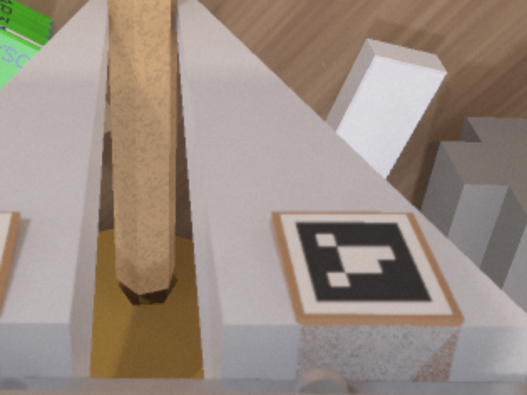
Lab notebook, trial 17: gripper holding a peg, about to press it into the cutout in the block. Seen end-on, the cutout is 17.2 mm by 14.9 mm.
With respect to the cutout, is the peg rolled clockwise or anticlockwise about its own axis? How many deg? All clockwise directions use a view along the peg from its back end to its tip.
anticlockwise, 16 degrees
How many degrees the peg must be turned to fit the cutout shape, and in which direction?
16° clockwise
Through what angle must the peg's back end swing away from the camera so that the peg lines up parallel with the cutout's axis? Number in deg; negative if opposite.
-4
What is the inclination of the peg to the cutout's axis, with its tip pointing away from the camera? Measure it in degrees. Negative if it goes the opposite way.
-4
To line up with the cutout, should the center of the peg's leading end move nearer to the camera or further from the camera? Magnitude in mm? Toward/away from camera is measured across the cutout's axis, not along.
further, 2 mm
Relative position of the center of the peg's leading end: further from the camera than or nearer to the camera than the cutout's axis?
nearer
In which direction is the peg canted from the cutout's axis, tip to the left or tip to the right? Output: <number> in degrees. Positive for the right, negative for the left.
-6
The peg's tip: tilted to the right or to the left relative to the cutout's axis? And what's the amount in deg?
left, 6 degrees
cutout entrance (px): (147, 282)
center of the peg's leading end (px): (145, 271)
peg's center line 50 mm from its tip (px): (144, 119)
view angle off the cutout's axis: 41 degrees
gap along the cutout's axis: 7 mm
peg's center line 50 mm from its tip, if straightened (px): (123, 129)
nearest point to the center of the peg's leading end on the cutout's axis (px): (145, 265)
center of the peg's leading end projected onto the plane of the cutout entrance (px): (148, 288)
